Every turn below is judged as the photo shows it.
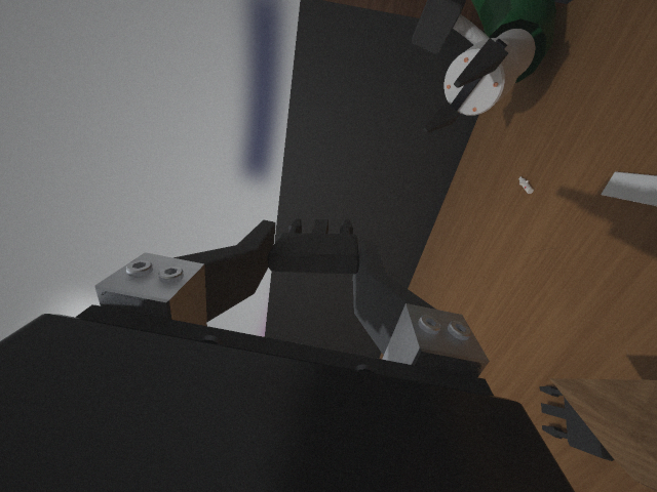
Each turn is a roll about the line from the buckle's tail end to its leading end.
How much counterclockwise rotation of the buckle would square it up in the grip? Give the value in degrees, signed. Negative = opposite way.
-11

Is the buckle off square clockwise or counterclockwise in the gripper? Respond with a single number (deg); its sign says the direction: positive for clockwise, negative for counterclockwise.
-11
